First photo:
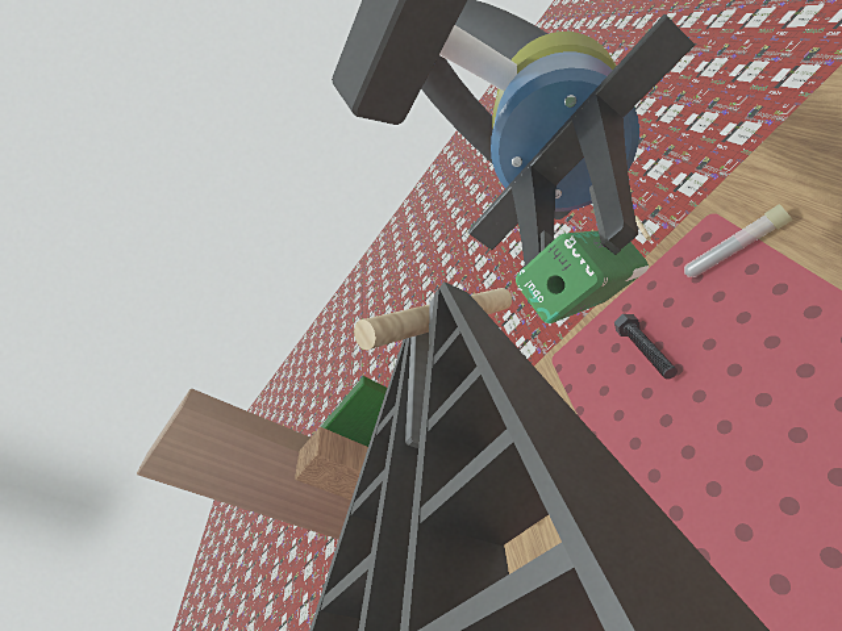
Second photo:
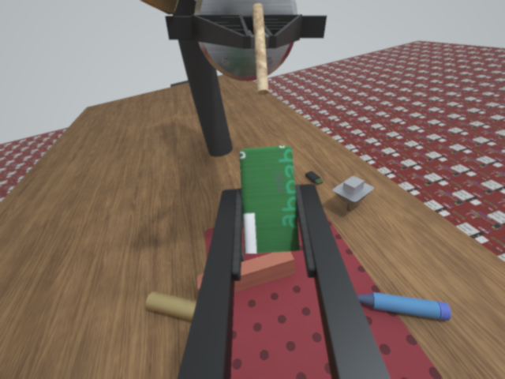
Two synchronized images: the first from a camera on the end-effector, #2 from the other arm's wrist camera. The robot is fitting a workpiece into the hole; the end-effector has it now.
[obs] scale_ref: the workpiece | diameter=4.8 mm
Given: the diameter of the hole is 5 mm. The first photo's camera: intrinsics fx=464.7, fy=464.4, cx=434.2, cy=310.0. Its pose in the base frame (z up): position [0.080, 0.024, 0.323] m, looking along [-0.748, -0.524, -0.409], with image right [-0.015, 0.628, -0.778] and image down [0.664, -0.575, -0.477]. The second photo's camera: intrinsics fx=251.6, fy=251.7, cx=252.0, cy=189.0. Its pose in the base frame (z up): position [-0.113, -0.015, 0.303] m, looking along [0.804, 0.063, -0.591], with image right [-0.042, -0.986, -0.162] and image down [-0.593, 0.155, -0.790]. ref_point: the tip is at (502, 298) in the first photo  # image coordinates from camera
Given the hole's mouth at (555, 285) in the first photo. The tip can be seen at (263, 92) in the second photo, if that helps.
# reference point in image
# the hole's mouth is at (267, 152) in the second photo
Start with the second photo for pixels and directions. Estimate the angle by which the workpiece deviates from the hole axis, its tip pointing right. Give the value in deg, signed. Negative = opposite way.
0

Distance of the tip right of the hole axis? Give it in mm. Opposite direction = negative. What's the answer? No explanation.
0.0
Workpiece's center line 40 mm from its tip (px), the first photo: (368, 333)
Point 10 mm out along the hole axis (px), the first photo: (538, 289)
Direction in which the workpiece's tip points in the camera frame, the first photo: [0.63, -0.16, 0.76]
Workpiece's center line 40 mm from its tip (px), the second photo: (257, 9)
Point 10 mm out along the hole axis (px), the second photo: (265, 129)
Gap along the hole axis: 27.0 mm
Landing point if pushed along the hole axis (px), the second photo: (267, 152)
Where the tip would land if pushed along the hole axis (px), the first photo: (555, 285)
